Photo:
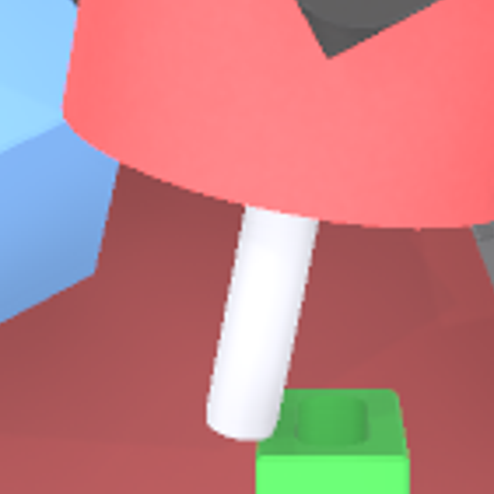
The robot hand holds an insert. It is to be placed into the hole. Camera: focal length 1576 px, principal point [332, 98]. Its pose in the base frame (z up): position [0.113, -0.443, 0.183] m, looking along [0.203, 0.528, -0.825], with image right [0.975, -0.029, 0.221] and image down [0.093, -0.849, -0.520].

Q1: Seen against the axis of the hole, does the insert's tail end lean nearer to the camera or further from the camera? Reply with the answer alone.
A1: nearer

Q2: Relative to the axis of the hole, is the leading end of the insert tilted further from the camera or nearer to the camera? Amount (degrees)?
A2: further, 9.5°

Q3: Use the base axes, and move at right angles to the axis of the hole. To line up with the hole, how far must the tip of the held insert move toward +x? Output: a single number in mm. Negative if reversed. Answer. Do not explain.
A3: 6.4

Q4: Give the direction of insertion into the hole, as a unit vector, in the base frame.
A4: [0.10, -0.82, -0.56]

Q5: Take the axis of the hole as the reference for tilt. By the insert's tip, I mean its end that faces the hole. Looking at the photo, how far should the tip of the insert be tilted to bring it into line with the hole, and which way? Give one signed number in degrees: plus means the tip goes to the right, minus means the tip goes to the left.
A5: 11.0°

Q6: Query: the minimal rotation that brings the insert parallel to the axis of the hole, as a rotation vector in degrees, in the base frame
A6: [-11, -6, 7]

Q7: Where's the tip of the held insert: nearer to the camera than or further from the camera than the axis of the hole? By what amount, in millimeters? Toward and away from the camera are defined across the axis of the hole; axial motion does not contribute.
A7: further, 0.2 mm

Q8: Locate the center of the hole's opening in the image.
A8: [332, 419]

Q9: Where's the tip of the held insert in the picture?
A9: [244, 400]

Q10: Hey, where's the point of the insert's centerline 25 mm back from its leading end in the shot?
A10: [308, 80]

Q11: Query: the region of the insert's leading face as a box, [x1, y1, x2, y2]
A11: [206, 364, 279, 440]

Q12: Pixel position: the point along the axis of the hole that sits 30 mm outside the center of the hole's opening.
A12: [332, 20]

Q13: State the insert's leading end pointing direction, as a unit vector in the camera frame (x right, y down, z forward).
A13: [-0.20, 0.96, 0.21]

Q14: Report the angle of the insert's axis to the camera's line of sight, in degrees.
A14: 66.9°

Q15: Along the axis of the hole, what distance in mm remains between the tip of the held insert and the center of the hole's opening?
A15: 1.5 mm

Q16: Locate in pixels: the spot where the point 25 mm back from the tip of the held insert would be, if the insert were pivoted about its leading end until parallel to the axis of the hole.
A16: [243, 68]

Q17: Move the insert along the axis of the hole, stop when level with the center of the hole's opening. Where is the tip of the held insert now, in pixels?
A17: [244, 419]
